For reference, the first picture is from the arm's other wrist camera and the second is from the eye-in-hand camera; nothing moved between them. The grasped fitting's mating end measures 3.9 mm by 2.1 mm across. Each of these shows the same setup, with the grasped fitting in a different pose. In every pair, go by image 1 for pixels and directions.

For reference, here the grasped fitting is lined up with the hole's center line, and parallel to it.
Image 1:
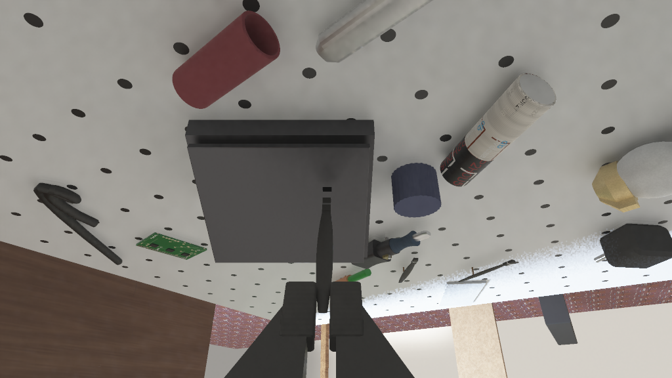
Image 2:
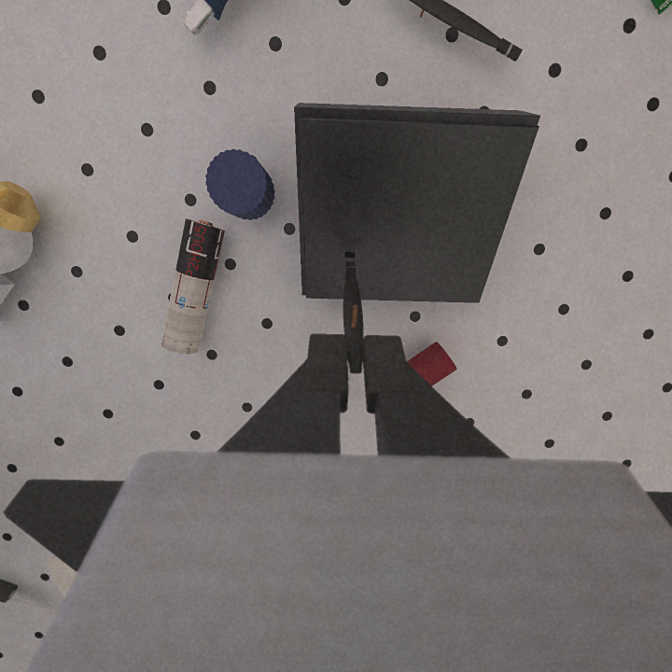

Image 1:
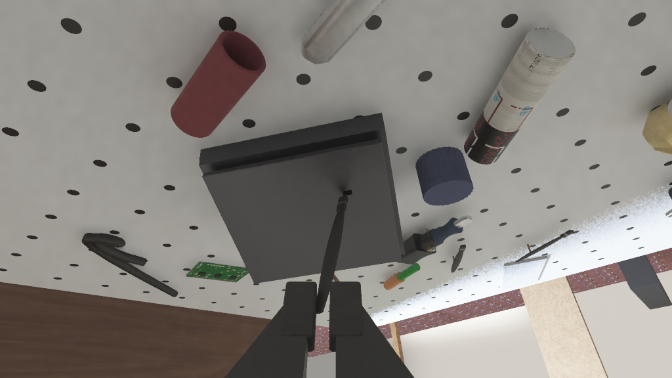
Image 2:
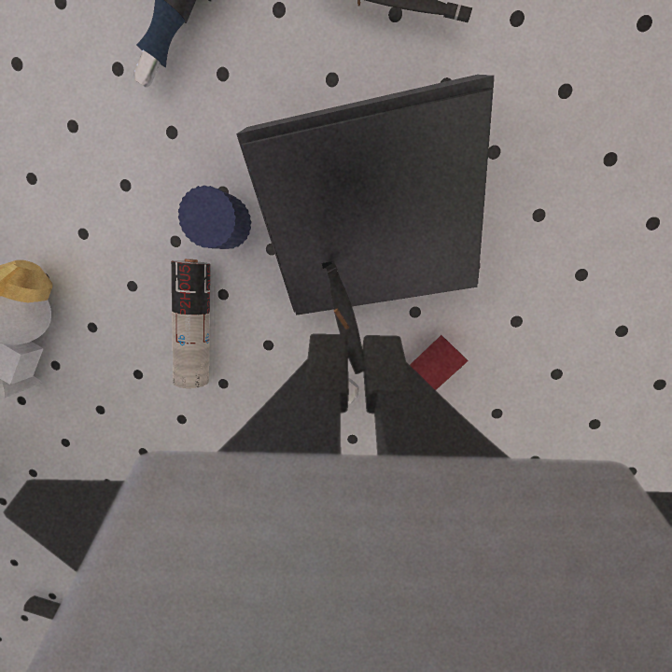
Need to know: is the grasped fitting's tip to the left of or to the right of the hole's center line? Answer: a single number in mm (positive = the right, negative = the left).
-2
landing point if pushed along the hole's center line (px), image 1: (343, 194)
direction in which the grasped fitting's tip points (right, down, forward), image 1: [0.14, -0.58, 0.81]

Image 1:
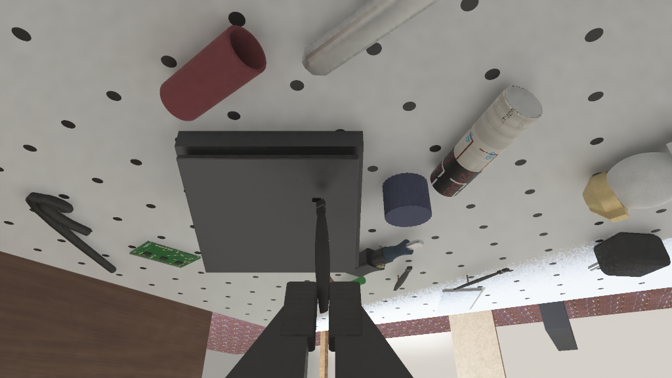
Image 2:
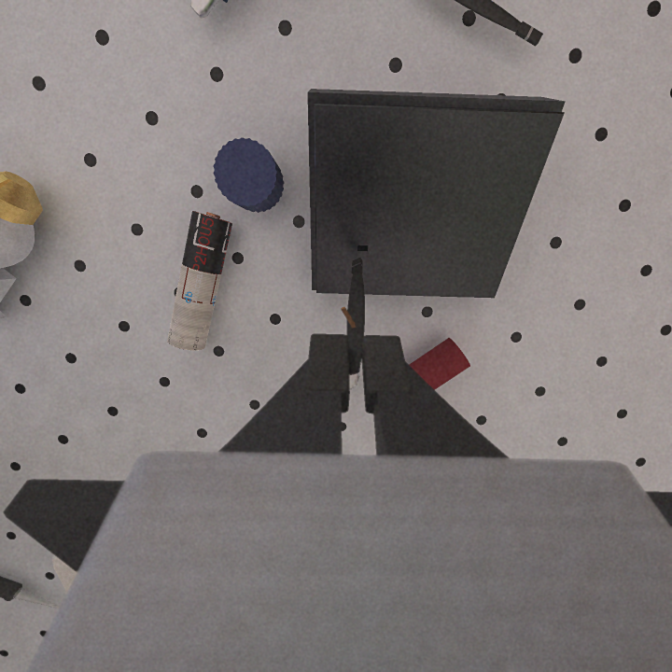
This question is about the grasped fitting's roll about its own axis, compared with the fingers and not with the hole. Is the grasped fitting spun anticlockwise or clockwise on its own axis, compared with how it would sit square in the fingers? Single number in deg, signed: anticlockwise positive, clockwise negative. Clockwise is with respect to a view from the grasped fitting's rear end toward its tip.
29
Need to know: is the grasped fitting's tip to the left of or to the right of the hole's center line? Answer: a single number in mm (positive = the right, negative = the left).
2
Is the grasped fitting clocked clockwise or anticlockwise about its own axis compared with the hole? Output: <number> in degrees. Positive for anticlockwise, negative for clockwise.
29
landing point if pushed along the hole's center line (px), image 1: (321, 194)
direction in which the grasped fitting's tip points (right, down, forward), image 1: [-0.05, -0.54, 0.84]

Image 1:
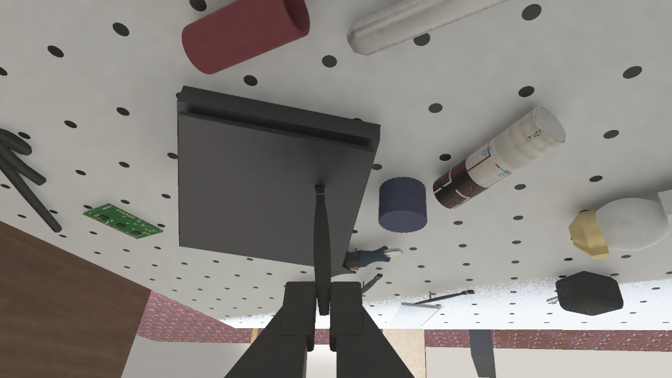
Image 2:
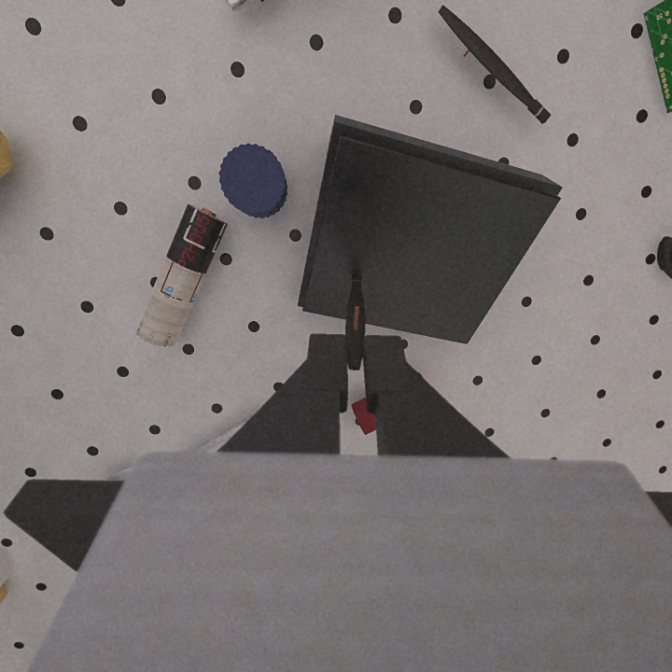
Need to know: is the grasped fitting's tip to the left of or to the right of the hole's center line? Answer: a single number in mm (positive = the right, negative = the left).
0
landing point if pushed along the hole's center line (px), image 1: (320, 187)
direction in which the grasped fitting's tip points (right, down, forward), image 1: [-0.05, -0.66, 0.75]

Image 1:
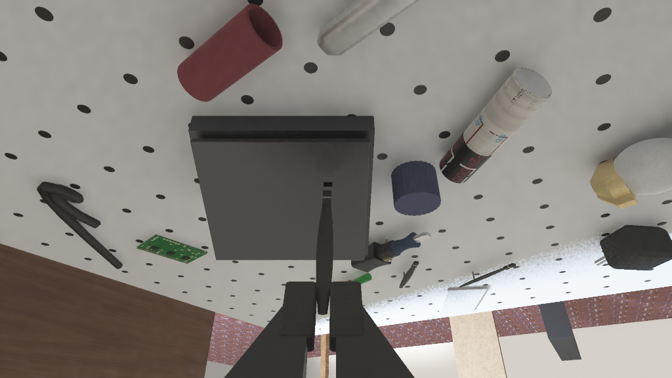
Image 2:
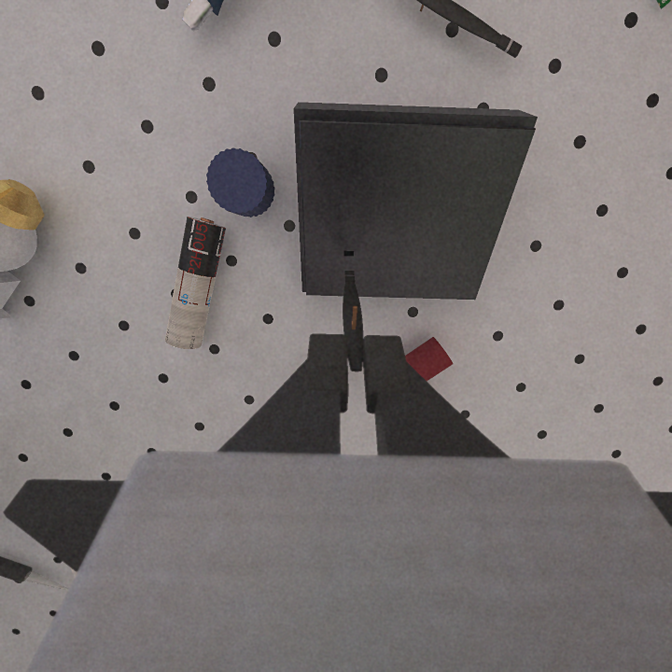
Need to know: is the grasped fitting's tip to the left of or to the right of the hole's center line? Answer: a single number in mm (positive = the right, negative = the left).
0
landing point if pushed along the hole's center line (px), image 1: (327, 179)
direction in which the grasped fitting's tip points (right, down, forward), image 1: [0.00, -0.62, 0.78]
